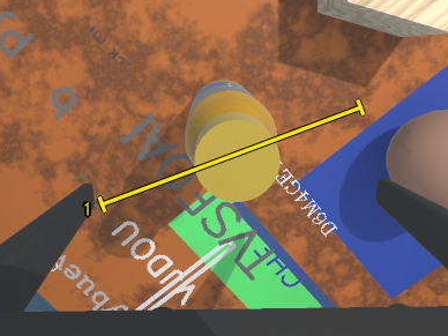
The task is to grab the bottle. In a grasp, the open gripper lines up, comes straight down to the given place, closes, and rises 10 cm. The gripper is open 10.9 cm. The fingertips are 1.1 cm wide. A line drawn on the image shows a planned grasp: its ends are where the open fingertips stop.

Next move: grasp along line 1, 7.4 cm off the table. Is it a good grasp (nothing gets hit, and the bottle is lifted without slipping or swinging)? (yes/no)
yes
